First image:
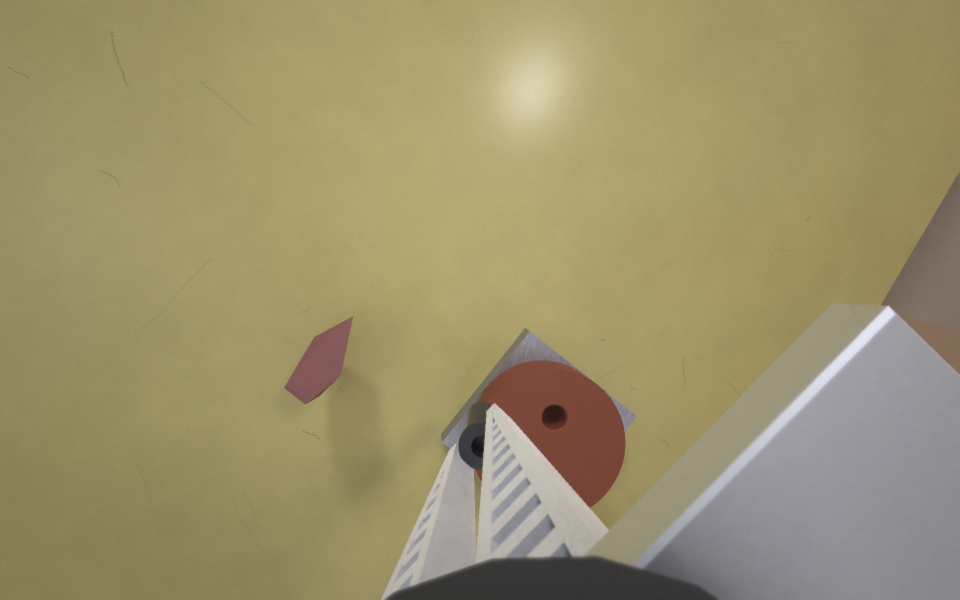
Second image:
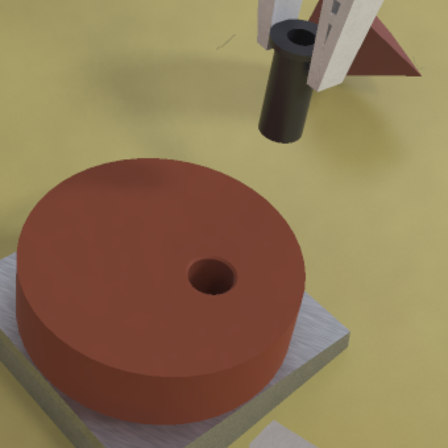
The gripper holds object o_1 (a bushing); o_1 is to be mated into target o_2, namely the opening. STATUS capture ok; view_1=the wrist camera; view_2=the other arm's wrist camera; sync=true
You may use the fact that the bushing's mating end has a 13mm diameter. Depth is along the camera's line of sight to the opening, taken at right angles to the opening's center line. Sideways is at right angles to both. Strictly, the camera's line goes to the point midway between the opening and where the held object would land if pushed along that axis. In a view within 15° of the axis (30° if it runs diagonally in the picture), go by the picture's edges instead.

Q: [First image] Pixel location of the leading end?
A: (482, 415)
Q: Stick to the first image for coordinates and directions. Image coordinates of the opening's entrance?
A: (554, 418)
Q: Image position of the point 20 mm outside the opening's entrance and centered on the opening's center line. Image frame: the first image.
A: (565, 433)
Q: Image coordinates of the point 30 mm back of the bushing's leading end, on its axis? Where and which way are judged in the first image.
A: (482, 444)
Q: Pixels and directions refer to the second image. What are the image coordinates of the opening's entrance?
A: (211, 274)
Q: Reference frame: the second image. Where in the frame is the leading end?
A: (280, 129)
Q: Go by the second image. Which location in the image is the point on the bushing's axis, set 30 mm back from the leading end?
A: (300, 43)
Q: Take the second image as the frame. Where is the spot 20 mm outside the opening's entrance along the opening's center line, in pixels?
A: (221, 225)
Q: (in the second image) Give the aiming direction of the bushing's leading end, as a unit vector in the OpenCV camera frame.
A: [-0.12, 0.76, 0.64]
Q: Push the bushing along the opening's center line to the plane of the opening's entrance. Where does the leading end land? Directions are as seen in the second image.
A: (266, 187)
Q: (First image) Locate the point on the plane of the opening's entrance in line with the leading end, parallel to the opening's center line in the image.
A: (479, 399)
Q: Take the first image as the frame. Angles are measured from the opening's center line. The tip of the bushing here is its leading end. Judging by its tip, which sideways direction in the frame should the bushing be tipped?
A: Left
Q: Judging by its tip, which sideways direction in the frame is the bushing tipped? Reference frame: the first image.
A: Right
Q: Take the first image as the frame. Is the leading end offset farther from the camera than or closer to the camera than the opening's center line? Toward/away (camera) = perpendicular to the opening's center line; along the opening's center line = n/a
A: Closer
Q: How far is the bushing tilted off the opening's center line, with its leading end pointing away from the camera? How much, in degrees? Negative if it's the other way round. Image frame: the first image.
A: +1.4
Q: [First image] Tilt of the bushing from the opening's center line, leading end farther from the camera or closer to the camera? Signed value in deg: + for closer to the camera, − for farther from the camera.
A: -1.4
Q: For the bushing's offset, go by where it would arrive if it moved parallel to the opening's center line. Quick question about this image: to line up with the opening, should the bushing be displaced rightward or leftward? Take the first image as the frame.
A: It should be displaced rightward.
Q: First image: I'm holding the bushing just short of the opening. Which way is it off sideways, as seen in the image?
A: Left.
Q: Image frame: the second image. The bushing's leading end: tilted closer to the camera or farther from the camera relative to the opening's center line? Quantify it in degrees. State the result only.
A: Closer, 2.9 deg
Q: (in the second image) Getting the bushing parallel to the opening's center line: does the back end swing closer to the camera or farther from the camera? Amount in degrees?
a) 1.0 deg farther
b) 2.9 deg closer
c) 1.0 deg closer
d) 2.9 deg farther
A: b
